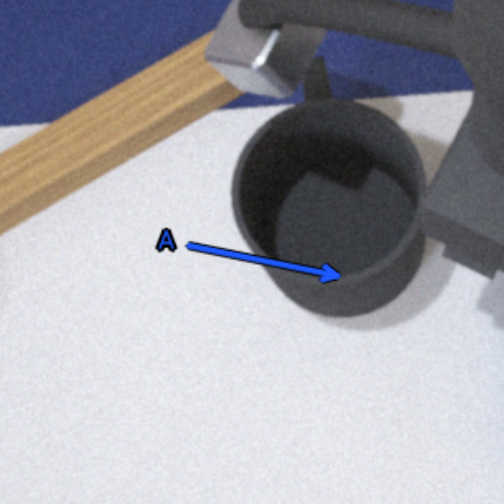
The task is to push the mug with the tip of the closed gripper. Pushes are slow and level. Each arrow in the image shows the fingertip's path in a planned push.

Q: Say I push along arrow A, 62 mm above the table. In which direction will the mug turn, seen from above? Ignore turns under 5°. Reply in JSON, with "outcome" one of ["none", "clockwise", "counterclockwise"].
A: {"outcome": "counterclockwise"}
